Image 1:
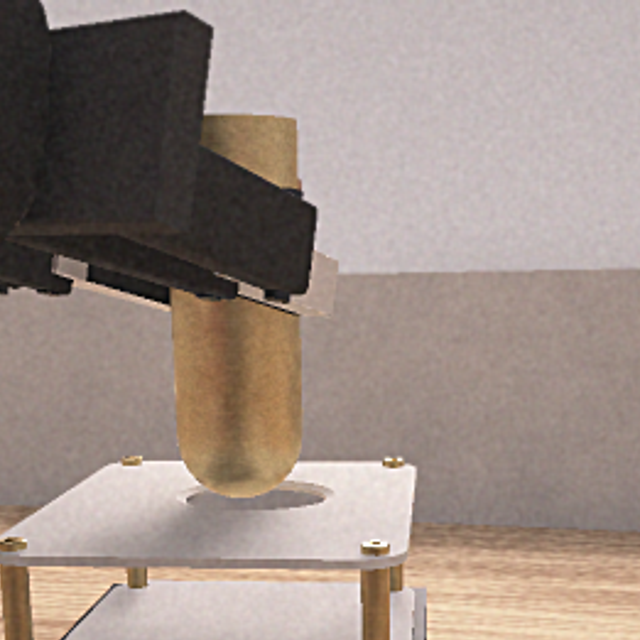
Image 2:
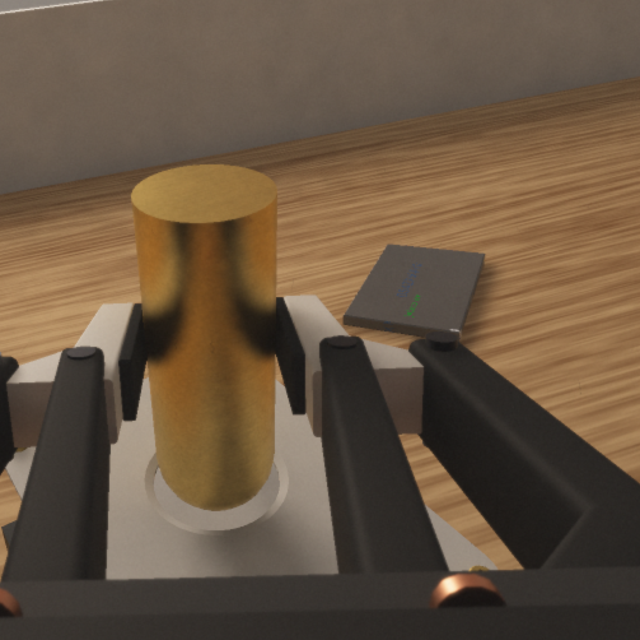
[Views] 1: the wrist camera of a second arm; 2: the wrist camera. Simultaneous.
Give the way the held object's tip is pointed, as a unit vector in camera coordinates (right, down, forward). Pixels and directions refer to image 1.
[0.00, 0.96, 0.27]
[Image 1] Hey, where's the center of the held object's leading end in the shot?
[241, 495]
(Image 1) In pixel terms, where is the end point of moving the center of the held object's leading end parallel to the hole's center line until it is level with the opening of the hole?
[241, 497]
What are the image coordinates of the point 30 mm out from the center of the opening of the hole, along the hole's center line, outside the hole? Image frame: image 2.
[211, 373]
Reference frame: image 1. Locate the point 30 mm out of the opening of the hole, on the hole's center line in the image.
[252, 351]
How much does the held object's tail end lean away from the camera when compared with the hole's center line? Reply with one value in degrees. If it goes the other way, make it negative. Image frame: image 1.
0
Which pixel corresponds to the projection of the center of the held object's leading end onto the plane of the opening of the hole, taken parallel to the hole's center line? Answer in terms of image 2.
[216, 491]
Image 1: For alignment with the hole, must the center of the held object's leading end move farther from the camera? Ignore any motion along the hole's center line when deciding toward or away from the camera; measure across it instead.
Yes
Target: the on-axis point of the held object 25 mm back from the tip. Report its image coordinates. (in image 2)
[213, 405]
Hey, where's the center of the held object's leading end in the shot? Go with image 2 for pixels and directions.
[216, 490]
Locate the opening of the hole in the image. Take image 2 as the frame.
[216, 476]
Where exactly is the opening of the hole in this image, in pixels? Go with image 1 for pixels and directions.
[256, 494]
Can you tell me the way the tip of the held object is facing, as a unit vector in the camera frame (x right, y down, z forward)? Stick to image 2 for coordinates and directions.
[0.06, 0.88, 0.47]
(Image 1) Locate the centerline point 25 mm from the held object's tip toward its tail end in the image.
[238, 375]
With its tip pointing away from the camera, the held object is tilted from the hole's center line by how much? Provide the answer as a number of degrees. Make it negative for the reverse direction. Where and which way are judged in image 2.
0
